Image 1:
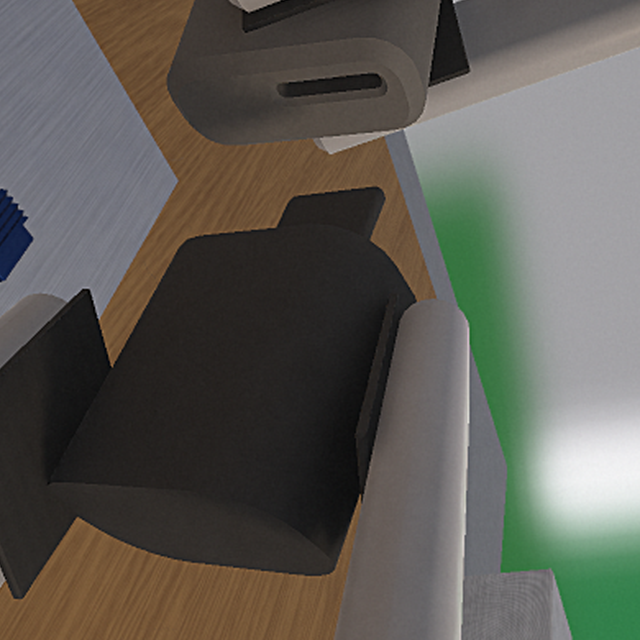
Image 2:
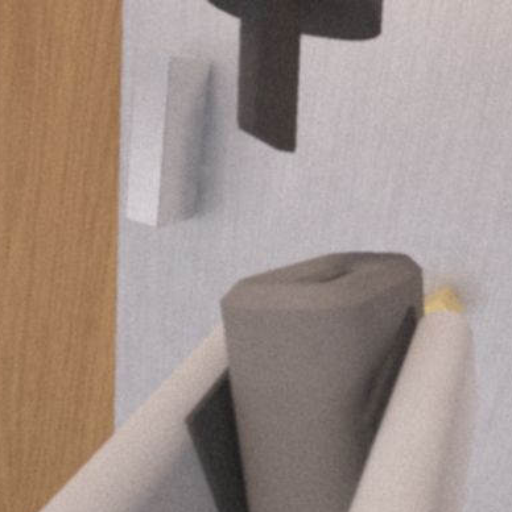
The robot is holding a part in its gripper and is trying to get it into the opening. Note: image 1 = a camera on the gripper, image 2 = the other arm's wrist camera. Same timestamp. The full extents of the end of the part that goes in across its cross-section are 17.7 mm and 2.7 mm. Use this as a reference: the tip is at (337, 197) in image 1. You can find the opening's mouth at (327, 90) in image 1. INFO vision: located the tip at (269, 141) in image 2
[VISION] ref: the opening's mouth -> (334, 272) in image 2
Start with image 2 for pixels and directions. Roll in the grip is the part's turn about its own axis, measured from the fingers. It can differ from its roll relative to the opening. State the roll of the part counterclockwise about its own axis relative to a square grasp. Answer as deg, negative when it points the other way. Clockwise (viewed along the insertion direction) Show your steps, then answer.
Across its tip, its midline runs from (259, 140) to (279, 143)
Square in the fingers, that would run from (260, 141) to (277, 142)
So it's rolled about 20° counterclockwise
Answer: 20

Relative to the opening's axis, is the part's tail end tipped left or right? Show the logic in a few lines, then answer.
Tip at (269, 141)
10 mm back along its center line: (272, 60)
If it were straight, that would be at (260, 57)
The difference has a component of 11.6 px right
At about 8.52 px/mm, that's 11.6 / 8.52 = 1.4 mm
Its tail end leans asin(1.4 / 10) = 8° that way, so its tip points left
Answer: Right

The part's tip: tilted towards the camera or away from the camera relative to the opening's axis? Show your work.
If it were straight, the part would be seen about 92° from end-on
It's seen about 97° from end-on
Its tail end leans 97 - 92 = 5° away from the camera, so its tip points towards the camera
Answer: Towards

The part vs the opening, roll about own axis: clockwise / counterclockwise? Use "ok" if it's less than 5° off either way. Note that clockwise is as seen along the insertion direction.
Counterclockwise

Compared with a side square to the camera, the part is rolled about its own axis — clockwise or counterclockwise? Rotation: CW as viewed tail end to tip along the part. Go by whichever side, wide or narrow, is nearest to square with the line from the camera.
Clockwise
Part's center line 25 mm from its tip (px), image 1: (283, 320)
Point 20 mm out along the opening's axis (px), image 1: (306, 183)
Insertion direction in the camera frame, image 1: [0.08, -0.89, 0.46]
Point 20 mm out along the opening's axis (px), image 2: (321, 121)
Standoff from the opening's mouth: 17.2 mm
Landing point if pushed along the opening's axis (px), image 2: (283, 273)
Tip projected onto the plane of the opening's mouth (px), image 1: (353, 119)
